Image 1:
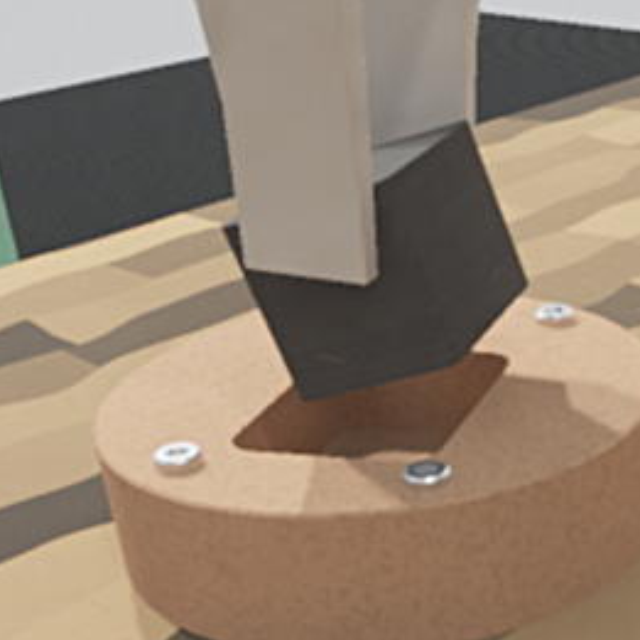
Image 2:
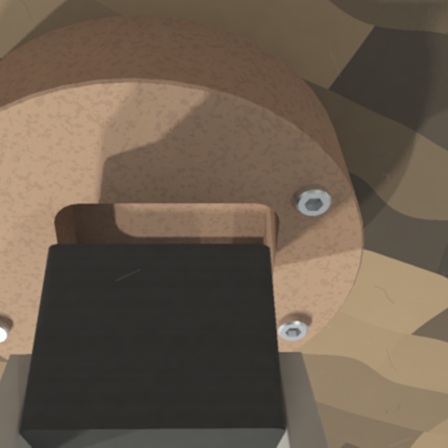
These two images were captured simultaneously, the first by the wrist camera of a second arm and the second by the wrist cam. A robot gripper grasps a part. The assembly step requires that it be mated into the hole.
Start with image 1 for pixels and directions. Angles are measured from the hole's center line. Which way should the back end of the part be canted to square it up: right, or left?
It should be canted right.
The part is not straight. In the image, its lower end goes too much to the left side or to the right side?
right
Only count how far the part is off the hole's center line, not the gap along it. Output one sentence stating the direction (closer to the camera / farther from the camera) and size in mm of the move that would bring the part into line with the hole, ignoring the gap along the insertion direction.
Move it 2.6 mm farther from the camera.
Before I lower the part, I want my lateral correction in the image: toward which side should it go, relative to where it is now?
The left.
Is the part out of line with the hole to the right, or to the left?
right
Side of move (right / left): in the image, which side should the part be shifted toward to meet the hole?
Left
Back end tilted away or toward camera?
away
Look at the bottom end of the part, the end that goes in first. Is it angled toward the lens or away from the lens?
toward
